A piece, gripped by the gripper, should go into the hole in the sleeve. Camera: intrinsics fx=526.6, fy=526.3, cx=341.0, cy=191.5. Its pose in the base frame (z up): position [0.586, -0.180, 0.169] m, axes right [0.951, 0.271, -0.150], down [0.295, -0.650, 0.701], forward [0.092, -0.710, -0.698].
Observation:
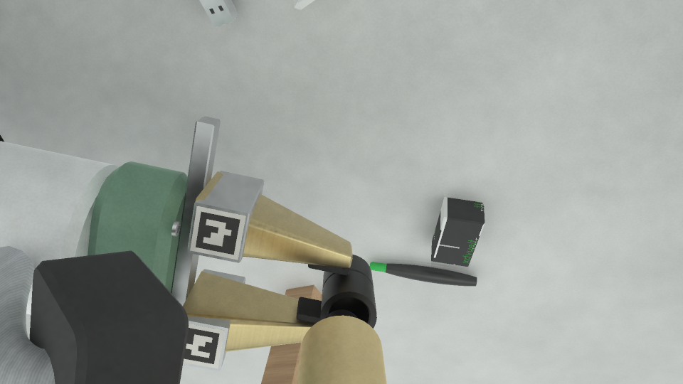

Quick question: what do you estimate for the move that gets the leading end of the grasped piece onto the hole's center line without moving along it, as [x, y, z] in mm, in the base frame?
[2.1, 1.2, -0.7]
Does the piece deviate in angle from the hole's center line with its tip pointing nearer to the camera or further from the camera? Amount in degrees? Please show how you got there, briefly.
Tip at (341, 324)
20 mm back along its center line: (341, 362)
If it were straight, that would be at (341, 362)
The difference has a component of 0.0 px further from the camera
At about 3.0 px/mm, that's 0.0 / 3.0 = 0.0 mm
Its back end leans asin(0.0 / 20) = 0° that way
Answer: 0°
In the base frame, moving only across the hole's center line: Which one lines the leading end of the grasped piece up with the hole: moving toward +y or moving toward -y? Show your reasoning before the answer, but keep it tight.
Move to the right ≈ 2.4 mm, along [0.95, 0.28, -0.16]
Move further from the camera ≈ -0.6 mm, along [0.32, -0.83, 0.46]
y: 2.4 × 0.28 + -0.6 × -0.83 = 1.2 mm
Answer: +y
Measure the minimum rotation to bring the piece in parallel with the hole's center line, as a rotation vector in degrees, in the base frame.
[0, 0, 0]
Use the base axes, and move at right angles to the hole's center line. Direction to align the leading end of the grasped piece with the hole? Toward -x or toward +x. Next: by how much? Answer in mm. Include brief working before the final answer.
Move to the right ≈ 2.4 mm, along [0.95, 0.28, -0.16]
Move further from the camera ≈ -0.6 mm, along [0.32, -0.83, 0.46]
x: 2.4 × 0.95 + -0.6 × 0.32 = 2.1 mm
Answer: 2.1 mm +x
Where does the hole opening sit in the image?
(348, 316)
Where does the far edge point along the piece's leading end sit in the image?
(341, 340)
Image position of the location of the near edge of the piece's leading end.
(341, 309)
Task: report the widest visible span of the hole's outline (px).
41
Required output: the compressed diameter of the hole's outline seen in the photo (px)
36
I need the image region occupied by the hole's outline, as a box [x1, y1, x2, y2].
[328, 298, 369, 334]
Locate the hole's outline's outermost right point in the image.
(369, 316)
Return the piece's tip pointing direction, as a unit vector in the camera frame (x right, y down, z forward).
[0.00, -0.30, 0.95]
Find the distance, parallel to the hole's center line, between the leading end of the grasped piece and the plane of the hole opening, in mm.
3.8 mm
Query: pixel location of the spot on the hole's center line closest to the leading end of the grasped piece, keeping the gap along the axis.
(348, 323)
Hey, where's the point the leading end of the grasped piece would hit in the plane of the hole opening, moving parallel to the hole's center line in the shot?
(341, 318)
